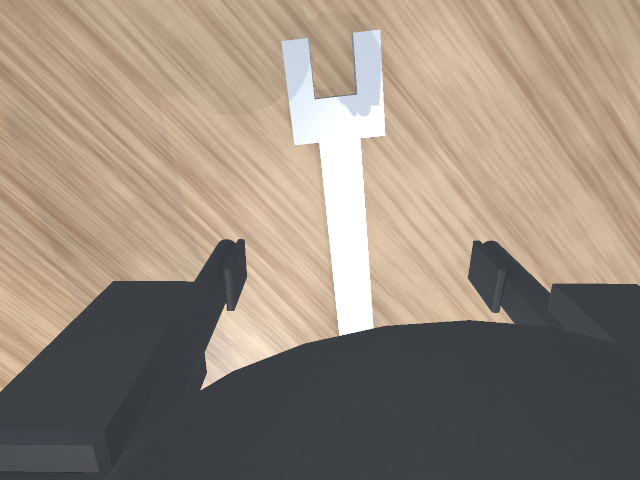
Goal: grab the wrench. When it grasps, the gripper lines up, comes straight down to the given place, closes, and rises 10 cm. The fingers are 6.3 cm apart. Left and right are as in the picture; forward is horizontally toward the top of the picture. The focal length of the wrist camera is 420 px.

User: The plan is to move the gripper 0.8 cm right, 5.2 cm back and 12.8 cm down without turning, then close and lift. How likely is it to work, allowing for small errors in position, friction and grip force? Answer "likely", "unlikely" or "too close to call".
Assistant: likely
